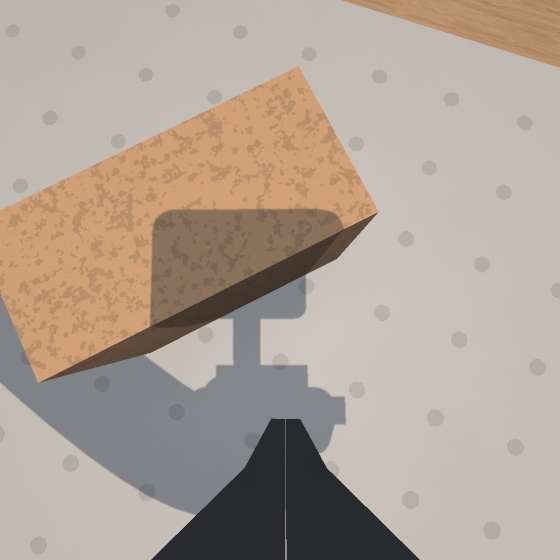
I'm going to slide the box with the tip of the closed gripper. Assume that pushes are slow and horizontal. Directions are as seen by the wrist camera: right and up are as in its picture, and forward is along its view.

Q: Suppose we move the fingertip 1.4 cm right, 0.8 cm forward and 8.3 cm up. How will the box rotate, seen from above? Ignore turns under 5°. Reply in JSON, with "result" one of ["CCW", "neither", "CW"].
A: {"result": "CCW"}

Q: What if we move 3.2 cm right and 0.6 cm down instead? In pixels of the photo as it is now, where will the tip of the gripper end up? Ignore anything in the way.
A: [376, 454]

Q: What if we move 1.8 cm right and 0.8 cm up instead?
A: [335, 413]

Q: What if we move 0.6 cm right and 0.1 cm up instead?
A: [303, 433]

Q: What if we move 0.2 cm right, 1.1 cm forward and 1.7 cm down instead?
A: [289, 466]

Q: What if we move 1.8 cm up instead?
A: [285, 384]

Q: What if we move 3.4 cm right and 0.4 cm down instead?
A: [381, 448]

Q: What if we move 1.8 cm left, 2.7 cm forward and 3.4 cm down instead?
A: [241, 487]

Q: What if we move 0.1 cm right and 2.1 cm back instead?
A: [289, 467]
